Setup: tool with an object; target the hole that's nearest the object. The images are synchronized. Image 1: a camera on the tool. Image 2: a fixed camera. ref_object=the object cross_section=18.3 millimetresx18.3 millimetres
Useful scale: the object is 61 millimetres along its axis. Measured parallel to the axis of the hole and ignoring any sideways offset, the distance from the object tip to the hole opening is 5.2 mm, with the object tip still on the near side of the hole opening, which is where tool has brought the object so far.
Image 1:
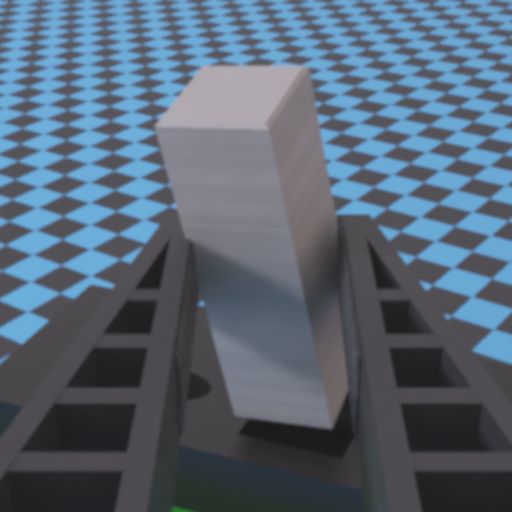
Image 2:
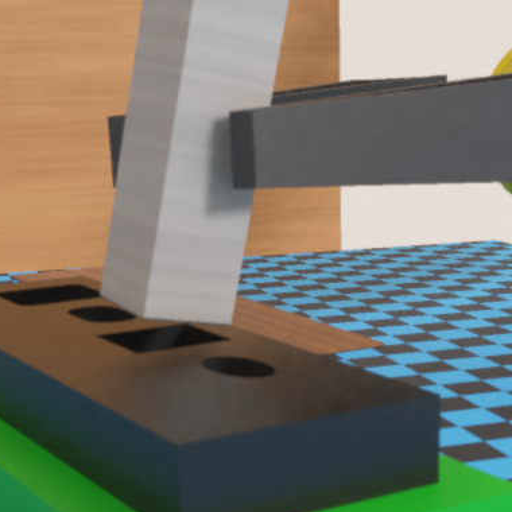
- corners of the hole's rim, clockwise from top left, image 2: (94, 335), (185, 323), (233, 339), (137, 354)
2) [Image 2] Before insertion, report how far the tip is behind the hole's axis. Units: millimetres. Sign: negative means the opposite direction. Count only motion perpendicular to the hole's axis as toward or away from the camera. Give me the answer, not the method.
-2
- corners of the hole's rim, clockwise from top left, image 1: (279, 375), (377, 396), (342, 458), (237, 434)
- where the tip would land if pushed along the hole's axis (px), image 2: (165, 339)
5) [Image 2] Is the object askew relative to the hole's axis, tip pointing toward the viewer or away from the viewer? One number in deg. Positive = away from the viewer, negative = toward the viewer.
-1
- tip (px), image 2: (164, 312)
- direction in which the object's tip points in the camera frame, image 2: [-0.19, 0.94, 0.29]
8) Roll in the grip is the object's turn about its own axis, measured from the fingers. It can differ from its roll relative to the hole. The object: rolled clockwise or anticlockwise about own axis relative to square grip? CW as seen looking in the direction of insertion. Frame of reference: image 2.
clockwise
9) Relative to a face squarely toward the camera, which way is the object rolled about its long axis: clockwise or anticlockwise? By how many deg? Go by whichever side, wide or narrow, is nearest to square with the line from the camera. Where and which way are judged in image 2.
anticlockwise, 29°
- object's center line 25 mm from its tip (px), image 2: (186, 177)
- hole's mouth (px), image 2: (162, 337)
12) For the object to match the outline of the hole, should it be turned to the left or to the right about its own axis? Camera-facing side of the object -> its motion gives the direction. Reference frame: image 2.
left
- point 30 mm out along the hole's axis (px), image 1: (306, 269)
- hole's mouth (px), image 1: (309, 414)
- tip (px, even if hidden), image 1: (299, 388)
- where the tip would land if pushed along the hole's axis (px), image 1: (300, 411)
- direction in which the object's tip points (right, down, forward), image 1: [0.18, 0.82, 0.55]
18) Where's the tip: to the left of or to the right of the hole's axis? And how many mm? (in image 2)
right, 1 mm
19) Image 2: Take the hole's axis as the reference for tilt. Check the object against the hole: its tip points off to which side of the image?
Left
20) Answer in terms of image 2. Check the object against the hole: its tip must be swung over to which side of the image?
Right
